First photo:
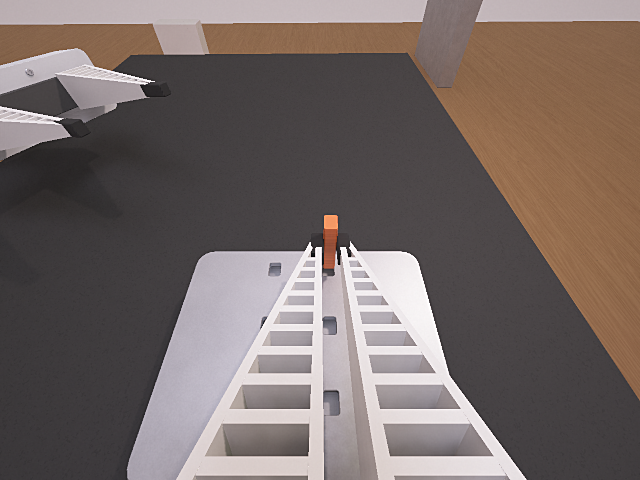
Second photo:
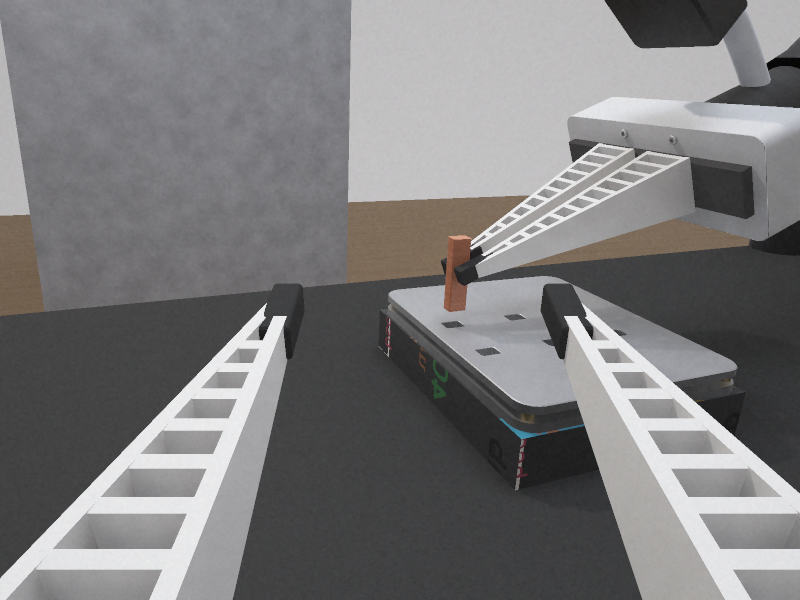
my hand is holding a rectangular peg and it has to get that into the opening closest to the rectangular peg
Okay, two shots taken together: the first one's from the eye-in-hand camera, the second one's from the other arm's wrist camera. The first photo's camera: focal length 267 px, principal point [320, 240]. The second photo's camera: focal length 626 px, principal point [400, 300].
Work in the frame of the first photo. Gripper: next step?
It's lined up and straight, so slide it straight in.
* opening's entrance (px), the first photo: [328, 269]
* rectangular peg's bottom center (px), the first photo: [328, 262]
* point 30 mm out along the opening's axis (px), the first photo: [329, 239]
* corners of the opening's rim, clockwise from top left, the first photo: [322, 262], [333, 262], [334, 275], [322, 275]
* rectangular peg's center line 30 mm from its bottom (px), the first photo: [330, 229]
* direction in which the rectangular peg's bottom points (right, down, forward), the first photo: [0.00, 0.63, 0.78]
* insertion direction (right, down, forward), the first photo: [0.00, 0.63, 0.78]
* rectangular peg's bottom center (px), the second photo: [454, 308]
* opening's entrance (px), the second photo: [453, 324]
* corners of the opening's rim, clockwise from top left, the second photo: [440, 322], [458, 320], [465, 326], [447, 328]
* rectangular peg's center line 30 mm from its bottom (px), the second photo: [459, 249]
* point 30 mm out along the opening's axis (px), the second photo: [457, 266]
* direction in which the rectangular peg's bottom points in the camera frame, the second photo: [-0.04, 0.94, 0.33]
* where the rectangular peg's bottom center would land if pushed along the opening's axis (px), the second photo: [453, 324]
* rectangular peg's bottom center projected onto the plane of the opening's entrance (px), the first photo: [328, 269]
